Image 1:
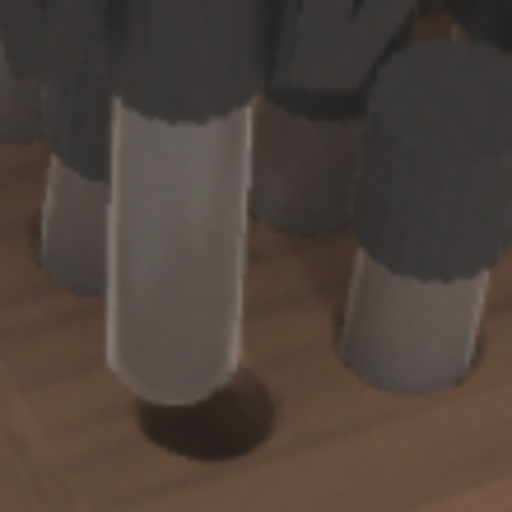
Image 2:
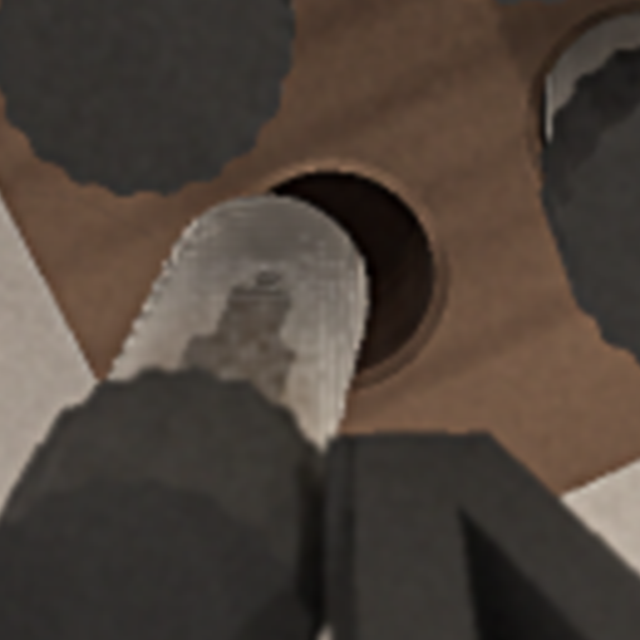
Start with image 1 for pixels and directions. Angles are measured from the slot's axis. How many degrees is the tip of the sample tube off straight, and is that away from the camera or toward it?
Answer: 2°, away from the camera
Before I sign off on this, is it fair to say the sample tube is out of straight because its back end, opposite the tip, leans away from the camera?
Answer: No
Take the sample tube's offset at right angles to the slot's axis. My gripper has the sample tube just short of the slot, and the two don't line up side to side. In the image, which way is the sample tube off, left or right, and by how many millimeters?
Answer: Left, 3 mm
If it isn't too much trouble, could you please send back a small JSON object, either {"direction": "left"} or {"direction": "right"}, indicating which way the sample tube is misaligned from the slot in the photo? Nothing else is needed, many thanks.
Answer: {"direction": "left"}
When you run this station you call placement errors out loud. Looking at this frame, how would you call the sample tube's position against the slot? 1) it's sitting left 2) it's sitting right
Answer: 1
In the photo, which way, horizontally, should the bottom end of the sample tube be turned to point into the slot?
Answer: Left
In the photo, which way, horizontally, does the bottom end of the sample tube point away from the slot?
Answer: Right
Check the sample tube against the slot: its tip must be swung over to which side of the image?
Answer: Left
